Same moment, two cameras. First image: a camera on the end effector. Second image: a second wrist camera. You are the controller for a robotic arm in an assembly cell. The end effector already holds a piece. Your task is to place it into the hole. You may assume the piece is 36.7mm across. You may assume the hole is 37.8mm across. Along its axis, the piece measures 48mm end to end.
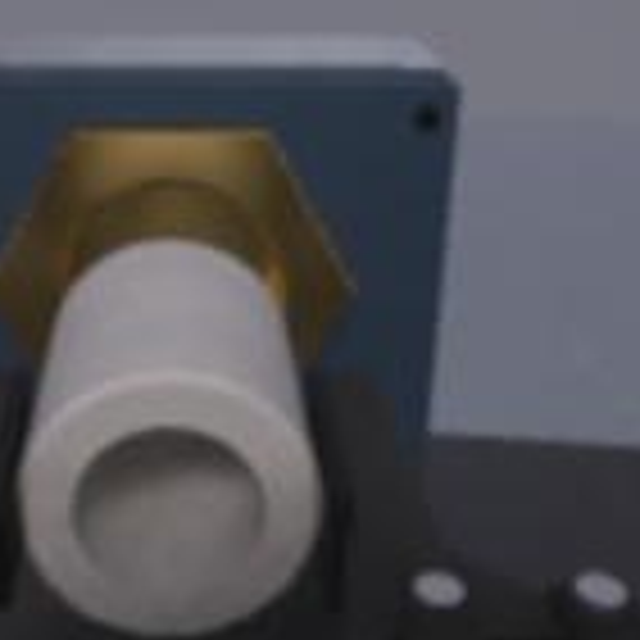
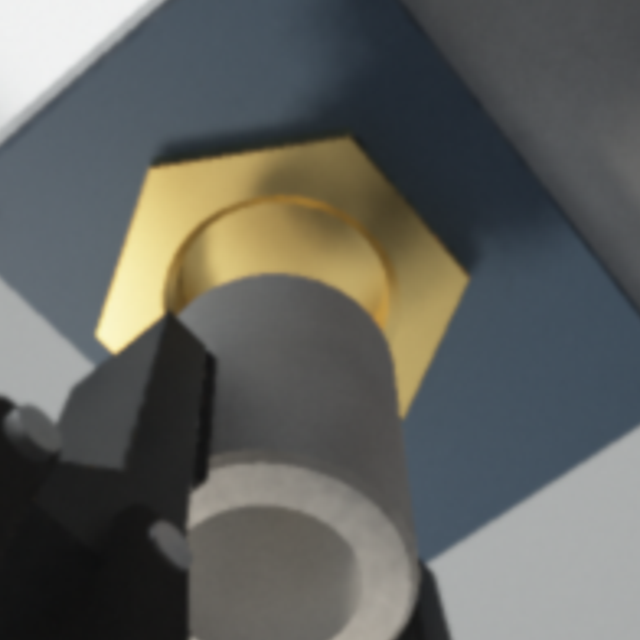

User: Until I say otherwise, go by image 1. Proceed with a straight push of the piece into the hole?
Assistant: Yes. It's lined up and straight, so push it straight in.
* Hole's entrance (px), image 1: [169, 293]
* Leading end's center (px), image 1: [169, 351]
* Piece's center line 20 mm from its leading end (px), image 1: [169, 408]
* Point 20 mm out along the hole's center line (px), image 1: [168, 336]
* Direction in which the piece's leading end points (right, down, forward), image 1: [0.00, -0.37, 0.93]
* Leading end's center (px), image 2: [276, 380]
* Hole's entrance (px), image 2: [282, 307]
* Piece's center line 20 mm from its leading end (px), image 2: [272, 451]
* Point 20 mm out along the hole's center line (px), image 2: [278, 362]
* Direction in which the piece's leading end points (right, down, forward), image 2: [-0.04, -0.46, 0.89]
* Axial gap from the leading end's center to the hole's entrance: 26.0 mm
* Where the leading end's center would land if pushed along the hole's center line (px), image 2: [281, 307]
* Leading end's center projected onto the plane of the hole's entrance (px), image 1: [170, 293]
